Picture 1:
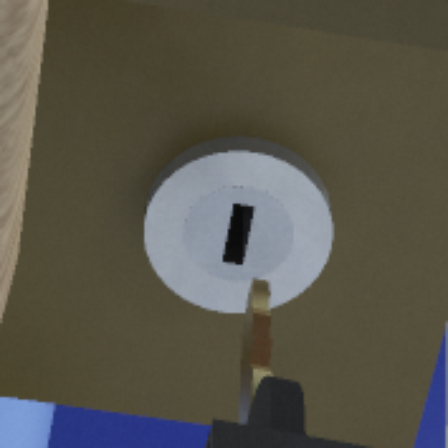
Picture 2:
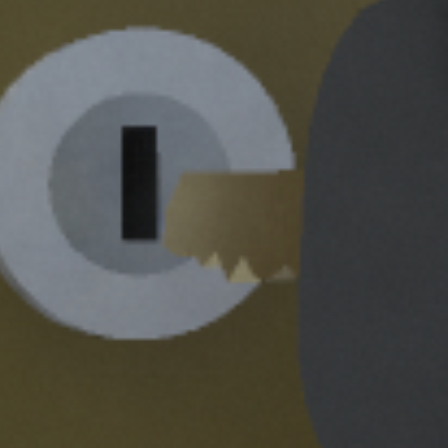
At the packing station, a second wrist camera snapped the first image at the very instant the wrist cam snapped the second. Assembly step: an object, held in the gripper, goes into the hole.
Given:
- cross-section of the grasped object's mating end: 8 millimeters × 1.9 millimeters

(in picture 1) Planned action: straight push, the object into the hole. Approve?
No. Swing the object's rear end 2 degrees to the far side, pivoting on its leading end. Roll it 3 degrees counterclockwise, as seen from its rear end. Move the object 0.0024 m left and 0.0032 m to the far side. Then push it straight in.
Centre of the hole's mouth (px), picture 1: (238, 234)
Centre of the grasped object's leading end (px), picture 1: (258, 288)
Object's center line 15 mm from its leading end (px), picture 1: (256, 382)
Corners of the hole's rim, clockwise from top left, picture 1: (233, 203), (255, 206), (243, 265), (221, 261)
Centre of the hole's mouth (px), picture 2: (139, 184)
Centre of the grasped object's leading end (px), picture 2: (178, 229)
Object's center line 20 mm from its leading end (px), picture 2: (298, 237)
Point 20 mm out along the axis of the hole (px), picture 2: (233, 176)
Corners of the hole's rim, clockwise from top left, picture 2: (121, 127), (157, 126), (158, 241), (122, 242)
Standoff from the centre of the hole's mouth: 0.0142 m
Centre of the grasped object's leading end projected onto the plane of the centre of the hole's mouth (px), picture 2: (116, 231)
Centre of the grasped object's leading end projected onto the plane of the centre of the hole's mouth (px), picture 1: (257, 212)
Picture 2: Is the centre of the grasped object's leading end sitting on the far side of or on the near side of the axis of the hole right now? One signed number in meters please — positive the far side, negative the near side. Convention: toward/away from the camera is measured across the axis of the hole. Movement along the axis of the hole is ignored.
-0.0019
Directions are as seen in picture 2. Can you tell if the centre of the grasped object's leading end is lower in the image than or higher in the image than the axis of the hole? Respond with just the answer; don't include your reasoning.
Lower
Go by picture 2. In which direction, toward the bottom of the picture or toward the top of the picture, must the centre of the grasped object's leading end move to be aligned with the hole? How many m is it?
0.0035 m up
